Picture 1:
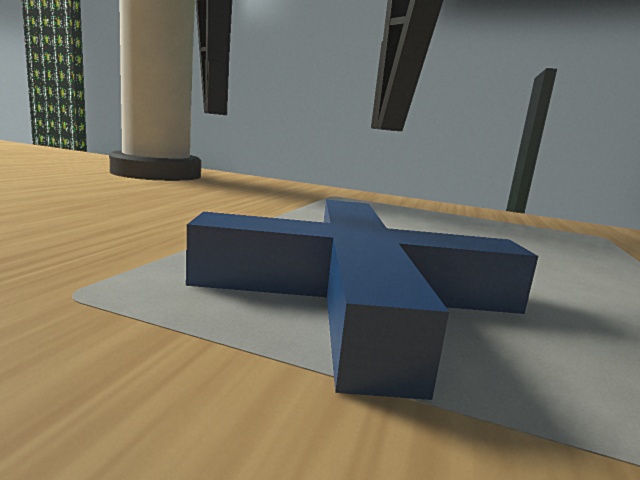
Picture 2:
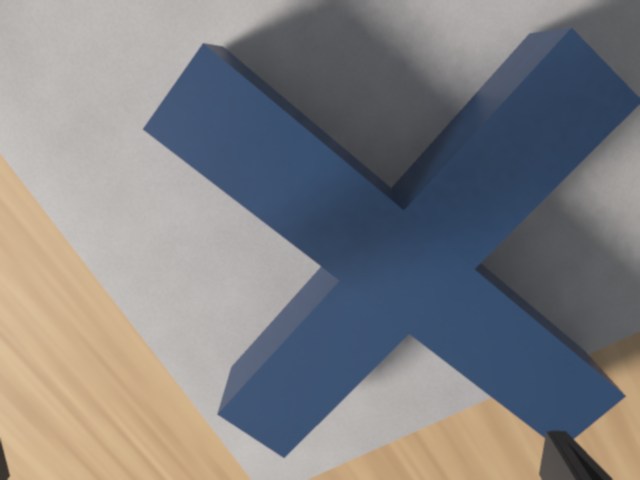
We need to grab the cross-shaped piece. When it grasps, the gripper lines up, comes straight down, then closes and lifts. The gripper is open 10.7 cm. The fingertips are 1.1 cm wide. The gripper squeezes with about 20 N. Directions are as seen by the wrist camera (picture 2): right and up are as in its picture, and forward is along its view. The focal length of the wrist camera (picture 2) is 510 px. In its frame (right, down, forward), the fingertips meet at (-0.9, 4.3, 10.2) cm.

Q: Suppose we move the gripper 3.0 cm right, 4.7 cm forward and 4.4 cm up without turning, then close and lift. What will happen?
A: It's held firmly, and lifts cleanly.

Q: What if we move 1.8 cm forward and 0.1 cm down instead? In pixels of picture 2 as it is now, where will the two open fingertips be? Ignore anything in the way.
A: (53, 426) and (507, 424)

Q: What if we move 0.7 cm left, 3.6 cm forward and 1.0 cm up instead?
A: (62, 360) and (457, 358)

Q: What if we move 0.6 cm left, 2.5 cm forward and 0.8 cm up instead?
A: (45, 379) and (475, 377)
